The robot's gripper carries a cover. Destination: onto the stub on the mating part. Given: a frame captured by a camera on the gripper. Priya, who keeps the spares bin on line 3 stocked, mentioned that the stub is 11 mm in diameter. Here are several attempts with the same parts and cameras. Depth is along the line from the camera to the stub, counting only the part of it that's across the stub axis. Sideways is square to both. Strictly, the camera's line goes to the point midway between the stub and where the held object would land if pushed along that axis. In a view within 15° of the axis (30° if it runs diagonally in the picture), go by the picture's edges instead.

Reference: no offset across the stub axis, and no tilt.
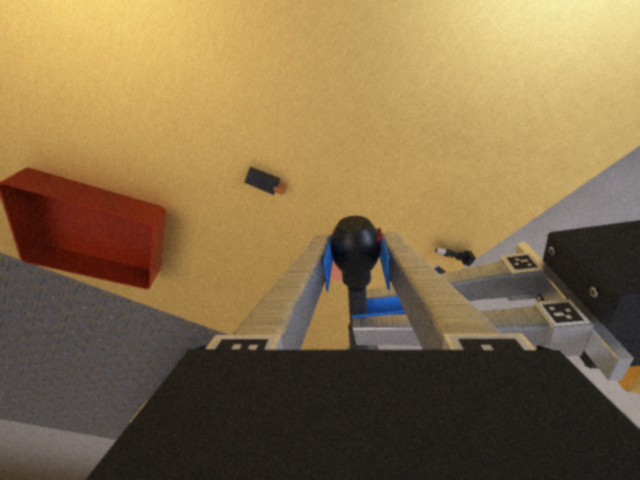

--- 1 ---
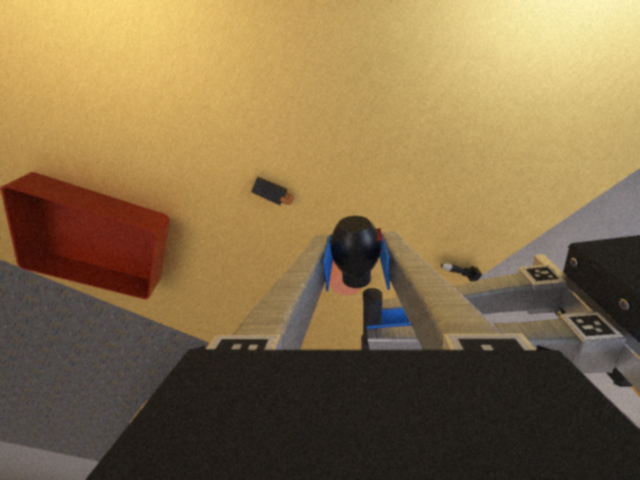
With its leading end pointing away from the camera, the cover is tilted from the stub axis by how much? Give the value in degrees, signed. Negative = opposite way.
3

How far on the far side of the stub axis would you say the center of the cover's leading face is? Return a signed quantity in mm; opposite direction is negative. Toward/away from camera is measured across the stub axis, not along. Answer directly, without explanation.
6

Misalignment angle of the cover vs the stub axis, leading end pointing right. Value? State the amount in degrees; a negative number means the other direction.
1

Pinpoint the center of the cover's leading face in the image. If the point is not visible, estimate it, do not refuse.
(356, 279)

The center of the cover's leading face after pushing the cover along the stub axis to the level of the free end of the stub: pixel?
(356, 286)

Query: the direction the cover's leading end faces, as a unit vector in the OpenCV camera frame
[0.10, 0.84, 0.54]

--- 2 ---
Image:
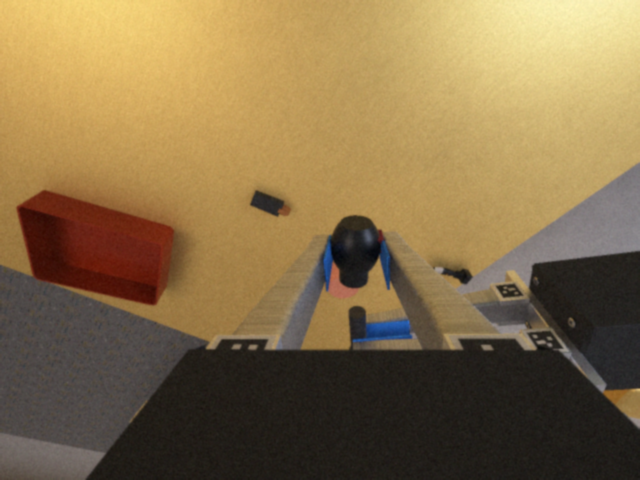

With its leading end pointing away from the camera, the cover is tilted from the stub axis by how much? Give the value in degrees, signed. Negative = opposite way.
0

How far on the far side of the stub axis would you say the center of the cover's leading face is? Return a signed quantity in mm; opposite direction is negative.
-3

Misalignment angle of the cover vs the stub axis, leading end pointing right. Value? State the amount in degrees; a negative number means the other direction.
-5

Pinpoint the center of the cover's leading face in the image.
(353, 279)

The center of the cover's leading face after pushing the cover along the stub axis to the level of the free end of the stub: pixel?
(355, 315)

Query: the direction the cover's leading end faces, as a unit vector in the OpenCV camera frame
[0.02, 0.85, 0.52]

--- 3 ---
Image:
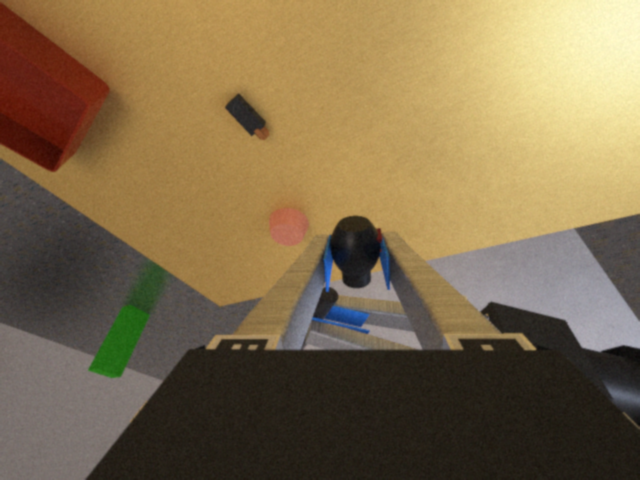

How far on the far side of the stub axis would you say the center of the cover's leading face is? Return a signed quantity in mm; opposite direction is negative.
8

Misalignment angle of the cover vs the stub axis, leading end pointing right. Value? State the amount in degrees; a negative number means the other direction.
29

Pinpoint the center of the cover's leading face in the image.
(356, 279)

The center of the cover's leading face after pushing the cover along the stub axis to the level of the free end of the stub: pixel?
(345, 293)

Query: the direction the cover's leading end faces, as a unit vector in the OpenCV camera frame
[0.10, 0.84, 0.54]

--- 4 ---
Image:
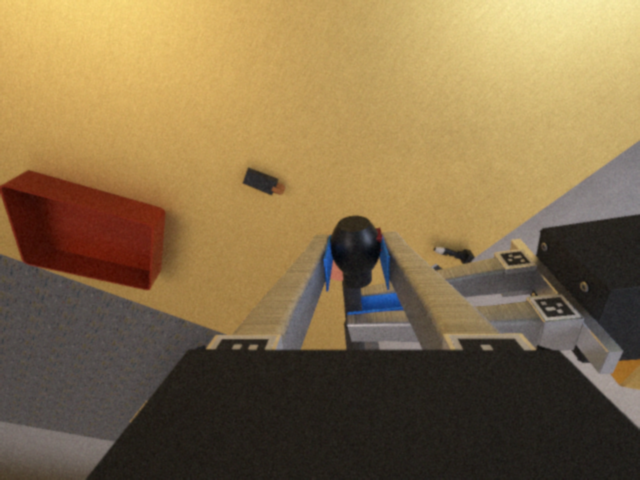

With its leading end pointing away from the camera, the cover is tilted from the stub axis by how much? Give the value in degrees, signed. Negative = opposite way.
0

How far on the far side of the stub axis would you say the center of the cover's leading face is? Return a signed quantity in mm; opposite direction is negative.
-2

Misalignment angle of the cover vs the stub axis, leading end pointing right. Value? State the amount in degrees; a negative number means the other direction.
1

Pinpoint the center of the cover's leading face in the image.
(357, 279)

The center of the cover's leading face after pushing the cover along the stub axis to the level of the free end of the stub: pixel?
(357, 284)

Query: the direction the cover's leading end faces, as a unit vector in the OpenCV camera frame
[0.12, 0.84, 0.53]

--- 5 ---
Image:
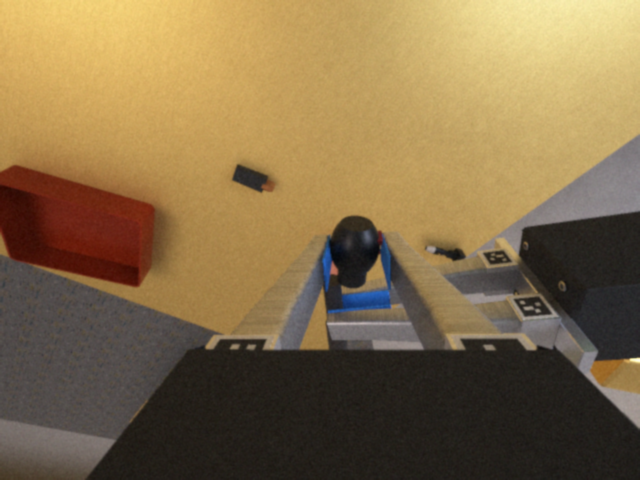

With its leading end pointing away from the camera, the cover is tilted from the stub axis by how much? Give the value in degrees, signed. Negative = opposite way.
0

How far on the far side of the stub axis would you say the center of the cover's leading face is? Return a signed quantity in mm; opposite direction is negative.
-1

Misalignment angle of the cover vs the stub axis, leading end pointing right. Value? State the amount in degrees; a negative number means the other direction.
-7

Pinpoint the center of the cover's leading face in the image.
(351, 279)

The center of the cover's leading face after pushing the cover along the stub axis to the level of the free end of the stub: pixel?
(351, 280)

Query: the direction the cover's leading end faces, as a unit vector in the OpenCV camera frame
[-0.01, 0.84, 0.54]

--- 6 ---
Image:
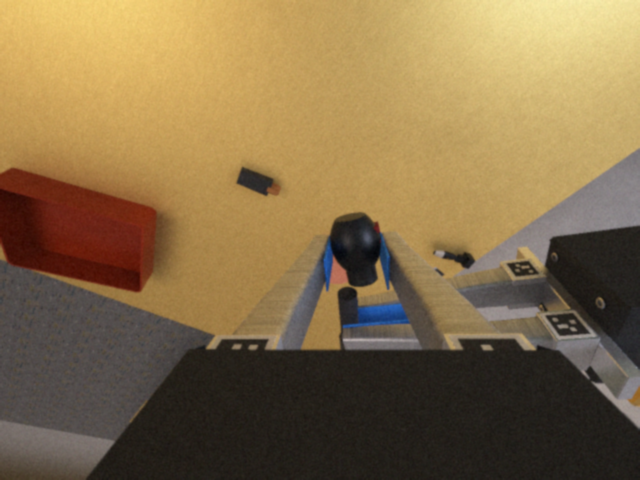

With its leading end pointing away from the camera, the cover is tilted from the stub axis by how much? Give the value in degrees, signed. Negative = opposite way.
-16

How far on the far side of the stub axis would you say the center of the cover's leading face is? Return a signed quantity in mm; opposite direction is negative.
6

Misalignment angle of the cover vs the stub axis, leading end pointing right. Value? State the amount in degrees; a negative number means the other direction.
9

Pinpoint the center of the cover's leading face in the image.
(363, 280)

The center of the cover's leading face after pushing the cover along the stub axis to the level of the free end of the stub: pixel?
(363, 285)

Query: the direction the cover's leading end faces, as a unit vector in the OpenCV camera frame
[0.23, 0.93, 0.27]

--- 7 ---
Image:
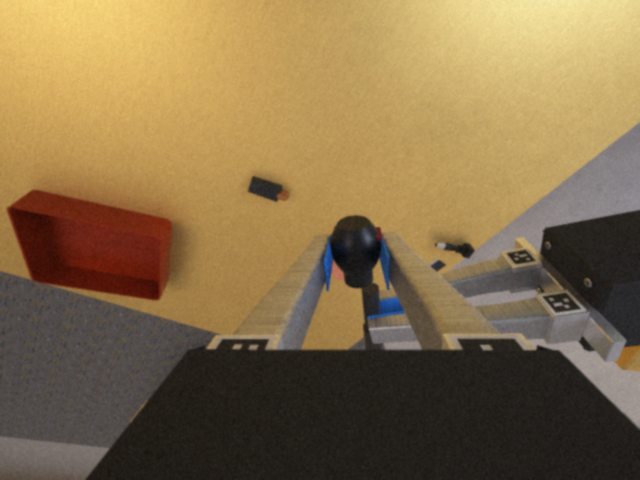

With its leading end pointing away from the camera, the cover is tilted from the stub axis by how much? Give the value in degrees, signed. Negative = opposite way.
-2

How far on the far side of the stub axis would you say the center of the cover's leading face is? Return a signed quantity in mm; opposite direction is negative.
-9

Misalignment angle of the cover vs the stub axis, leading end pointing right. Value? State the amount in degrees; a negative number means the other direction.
0

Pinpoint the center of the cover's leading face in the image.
(358, 279)

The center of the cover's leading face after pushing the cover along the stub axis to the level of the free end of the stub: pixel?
(360, 299)

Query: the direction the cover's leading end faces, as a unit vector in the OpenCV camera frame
[0.14, 0.85, 0.51]
